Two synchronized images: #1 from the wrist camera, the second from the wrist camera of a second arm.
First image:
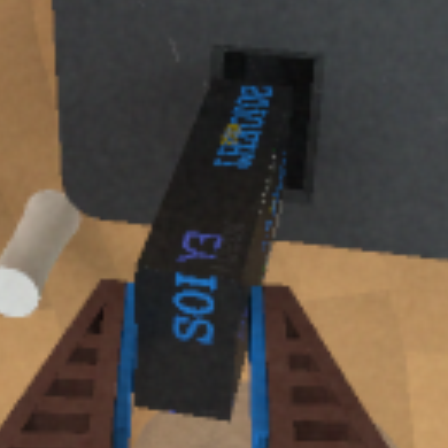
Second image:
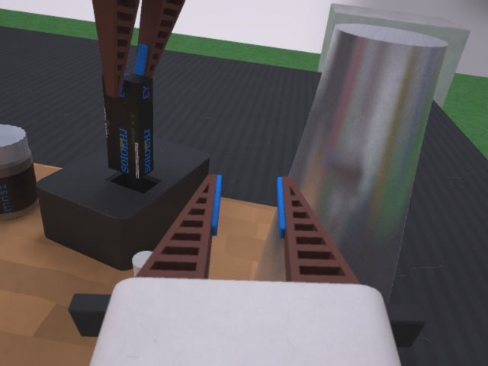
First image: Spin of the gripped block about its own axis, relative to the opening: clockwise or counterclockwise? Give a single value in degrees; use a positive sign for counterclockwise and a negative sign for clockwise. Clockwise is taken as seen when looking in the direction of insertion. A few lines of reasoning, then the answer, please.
Across its leading end, its midline runs from [209, 140] to [287, 150]
Matched to the opening, that would run from [209, 141] to [287, 149]
So it's rolled about 1° clockwise
So: -1

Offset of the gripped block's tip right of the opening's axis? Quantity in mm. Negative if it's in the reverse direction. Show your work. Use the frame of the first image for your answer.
Leading end at [248, 145], opening at [263, 127]
Gap along the axis ≈ 8.5 mm
Pushed straight in, it lands at [255, 123]
Its miss has a component of 8.8 px left
Scale that way ≈ 5.54 px/mm
Offset = 8.8 / 5.54 = 1.6 mm
So: -1.6

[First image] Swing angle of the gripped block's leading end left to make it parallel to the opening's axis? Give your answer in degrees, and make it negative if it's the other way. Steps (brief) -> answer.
Leading end at [248, 145]
50 mm back along its center line: [196, 310]
If it were straight, that would be at [196, 310]
The difference has a component of 0.0 px left
At about 7.17 px/mm, that's 0.0 / 7.17 = 0.0 mm
Its tail end leans asin(0.0 / 50) = 0° that way
So: 0

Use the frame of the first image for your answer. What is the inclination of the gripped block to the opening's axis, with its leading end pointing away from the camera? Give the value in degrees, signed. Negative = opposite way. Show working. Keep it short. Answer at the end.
Leading end at [248, 145]
50 mm back along its center line: [196, 310]
If it were straight, that would be at [196, 310]
The difference has a component of 0.0 px toward the camera
At about 5.71 px/mm, that's 0.0 / 5.71 = 0.0 mm
Its tail end leans asin(0.0 / 50) = 0° that way
So: 0
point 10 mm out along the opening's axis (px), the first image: [255, 153]
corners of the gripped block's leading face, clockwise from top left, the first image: [212, 77], [293, 86], [281, 209], [206, 199]
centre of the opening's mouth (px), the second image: [133, 179]
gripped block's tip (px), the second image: [131, 168]
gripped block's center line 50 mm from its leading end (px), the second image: [128, 91]
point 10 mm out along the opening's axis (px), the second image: [133, 166]
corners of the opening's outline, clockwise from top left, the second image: [108, 179], [125, 169], [158, 180], [143, 191]
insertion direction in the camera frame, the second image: [-0.11, 0.86, 0.50]
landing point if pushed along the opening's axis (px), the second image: [131, 180]
